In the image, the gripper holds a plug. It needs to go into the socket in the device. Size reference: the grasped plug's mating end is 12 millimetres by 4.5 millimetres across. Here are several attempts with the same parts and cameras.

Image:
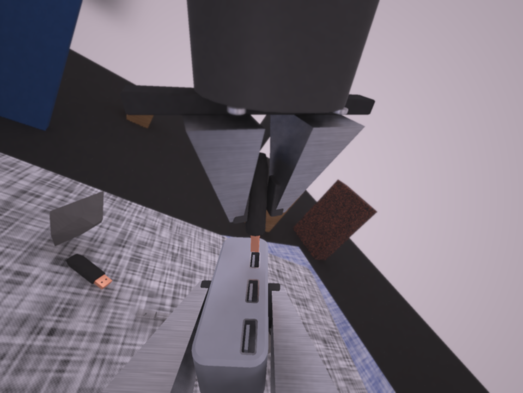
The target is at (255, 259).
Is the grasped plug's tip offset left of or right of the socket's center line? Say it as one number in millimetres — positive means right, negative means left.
0.0
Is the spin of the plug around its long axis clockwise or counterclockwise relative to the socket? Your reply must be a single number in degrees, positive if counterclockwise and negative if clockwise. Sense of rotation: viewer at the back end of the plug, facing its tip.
0
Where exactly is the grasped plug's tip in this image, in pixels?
(255, 245)
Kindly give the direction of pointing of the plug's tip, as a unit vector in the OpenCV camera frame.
[-0.03, 0.89, 0.45]

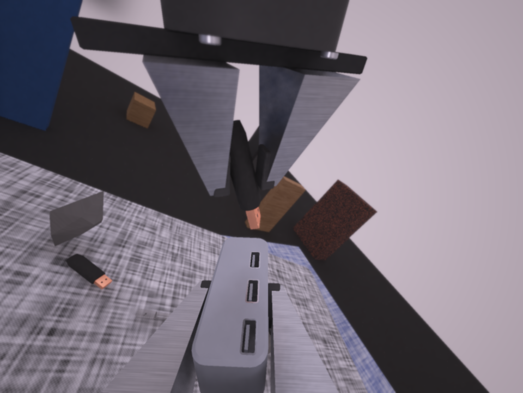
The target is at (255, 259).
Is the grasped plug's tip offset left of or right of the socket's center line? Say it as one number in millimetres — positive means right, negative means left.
0.0
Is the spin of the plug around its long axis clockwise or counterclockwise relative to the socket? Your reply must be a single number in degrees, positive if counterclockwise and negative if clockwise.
-2
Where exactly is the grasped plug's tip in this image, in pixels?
(255, 222)
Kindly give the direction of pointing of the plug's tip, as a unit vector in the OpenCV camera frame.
[0.20, 0.88, 0.44]

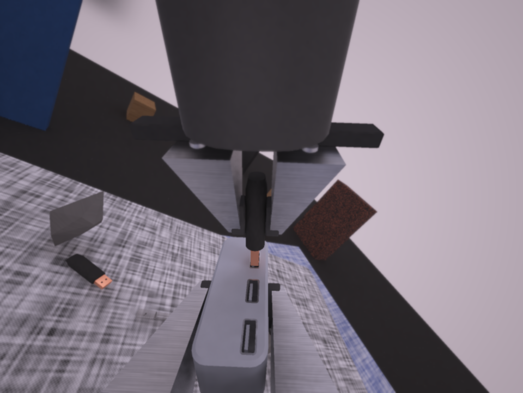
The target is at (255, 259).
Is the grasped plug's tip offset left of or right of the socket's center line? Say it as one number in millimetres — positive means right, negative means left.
0.0
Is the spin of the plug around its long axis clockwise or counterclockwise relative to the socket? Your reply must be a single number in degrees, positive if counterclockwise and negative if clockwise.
0
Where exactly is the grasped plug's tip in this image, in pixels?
(255, 258)
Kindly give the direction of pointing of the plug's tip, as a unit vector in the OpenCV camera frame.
[-0.03, 0.90, 0.44]

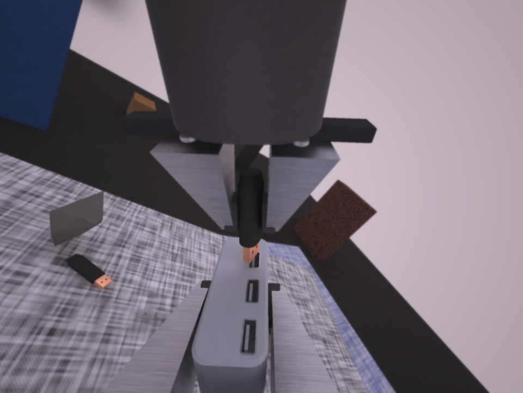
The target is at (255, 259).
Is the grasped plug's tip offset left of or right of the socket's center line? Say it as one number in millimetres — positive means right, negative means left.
-2.2
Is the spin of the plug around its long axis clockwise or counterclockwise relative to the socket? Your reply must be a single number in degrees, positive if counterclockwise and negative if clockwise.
-22
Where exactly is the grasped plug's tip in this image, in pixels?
(251, 255)
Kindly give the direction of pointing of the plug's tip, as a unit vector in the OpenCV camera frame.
[-0.02, 0.90, 0.44]

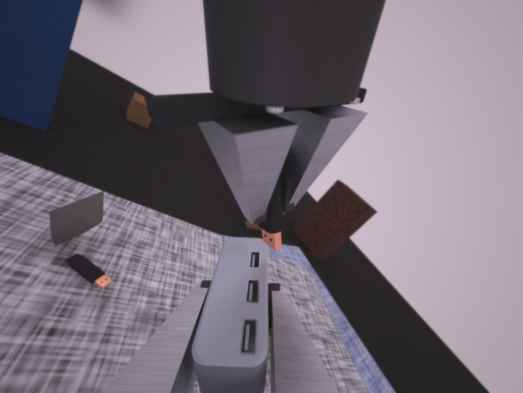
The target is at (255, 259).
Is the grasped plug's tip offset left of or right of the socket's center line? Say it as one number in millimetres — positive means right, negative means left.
9.5
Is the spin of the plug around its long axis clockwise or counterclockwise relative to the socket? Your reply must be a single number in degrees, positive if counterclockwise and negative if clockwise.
36
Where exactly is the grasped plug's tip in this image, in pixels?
(272, 244)
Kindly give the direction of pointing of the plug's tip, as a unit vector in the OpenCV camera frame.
[0.09, 0.91, 0.40]

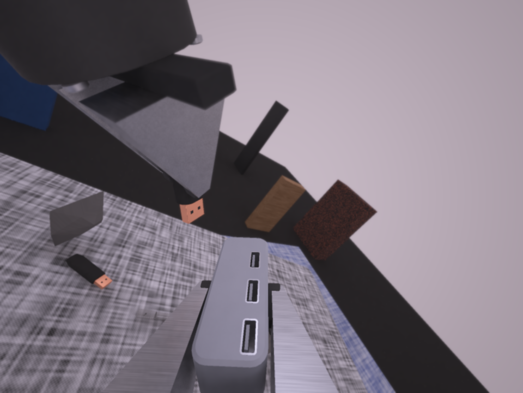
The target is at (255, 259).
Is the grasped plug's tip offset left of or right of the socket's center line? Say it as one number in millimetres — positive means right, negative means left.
-33.0
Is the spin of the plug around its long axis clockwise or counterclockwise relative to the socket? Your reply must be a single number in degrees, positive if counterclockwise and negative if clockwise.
-26
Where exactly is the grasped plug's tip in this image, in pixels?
(193, 217)
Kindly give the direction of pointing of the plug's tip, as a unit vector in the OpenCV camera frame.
[-0.03, 0.90, 0.44]

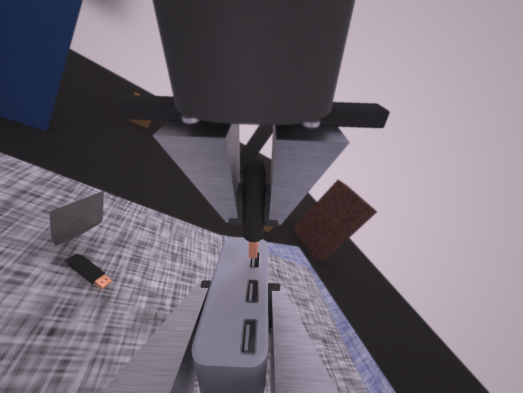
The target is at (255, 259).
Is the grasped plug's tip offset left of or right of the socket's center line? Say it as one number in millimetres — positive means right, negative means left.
-0.9
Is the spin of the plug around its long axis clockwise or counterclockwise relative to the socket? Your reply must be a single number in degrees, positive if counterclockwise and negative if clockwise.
0
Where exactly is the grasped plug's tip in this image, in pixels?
(253, 250)
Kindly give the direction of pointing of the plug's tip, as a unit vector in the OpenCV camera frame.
[-0.03, 0.90, 0.44]

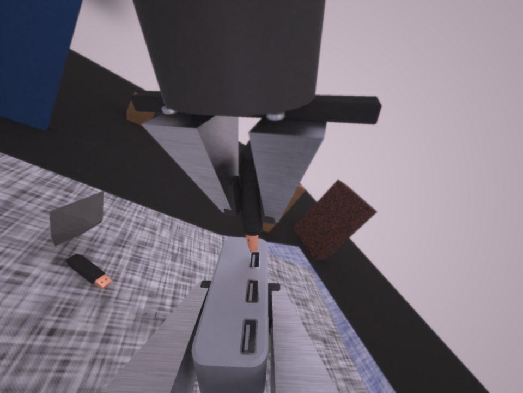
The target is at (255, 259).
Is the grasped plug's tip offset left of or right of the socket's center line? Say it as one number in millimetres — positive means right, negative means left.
-2.0
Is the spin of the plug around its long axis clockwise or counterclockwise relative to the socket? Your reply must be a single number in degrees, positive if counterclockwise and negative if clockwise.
15
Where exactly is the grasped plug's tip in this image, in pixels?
(251, 244)
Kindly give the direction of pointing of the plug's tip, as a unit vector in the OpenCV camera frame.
[-0.02, 0.90, 0.44]
